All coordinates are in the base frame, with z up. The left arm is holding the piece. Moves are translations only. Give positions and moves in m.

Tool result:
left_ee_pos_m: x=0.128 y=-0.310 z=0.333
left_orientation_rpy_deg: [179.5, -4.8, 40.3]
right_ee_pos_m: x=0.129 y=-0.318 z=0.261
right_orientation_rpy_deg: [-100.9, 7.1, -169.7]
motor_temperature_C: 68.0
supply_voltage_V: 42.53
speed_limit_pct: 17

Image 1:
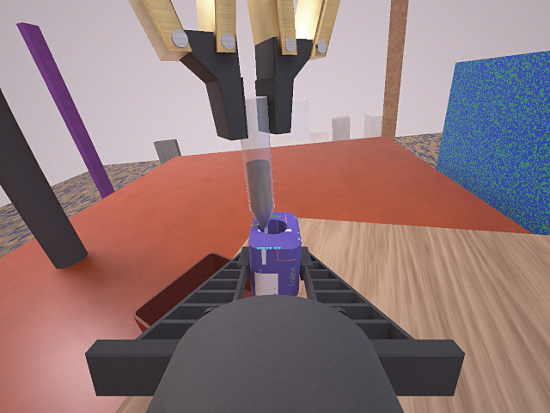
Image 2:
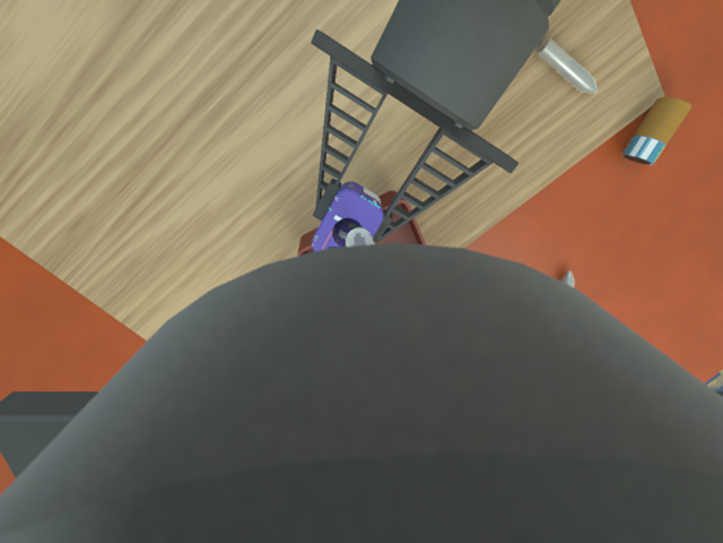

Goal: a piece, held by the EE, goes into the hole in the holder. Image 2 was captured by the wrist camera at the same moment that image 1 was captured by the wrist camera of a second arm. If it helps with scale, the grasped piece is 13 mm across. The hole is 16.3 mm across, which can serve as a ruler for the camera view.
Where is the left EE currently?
x=0.128 y=-0.310 z=0.333
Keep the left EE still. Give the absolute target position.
x=0.128 y=-0.310 z=0.333
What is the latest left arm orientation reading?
[179.5, -4.8, 40.3]
